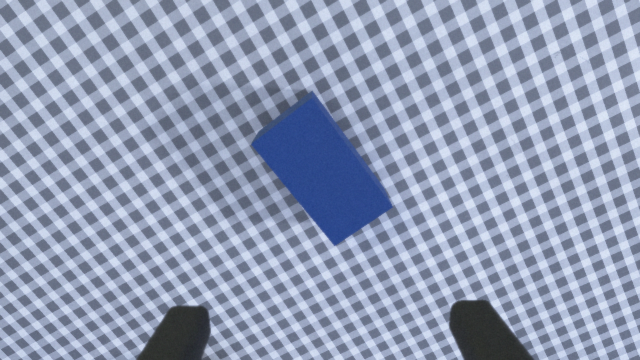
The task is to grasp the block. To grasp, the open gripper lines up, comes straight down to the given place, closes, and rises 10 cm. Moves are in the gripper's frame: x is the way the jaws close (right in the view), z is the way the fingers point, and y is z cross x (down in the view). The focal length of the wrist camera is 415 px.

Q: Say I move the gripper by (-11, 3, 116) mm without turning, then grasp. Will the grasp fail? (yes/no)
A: yes
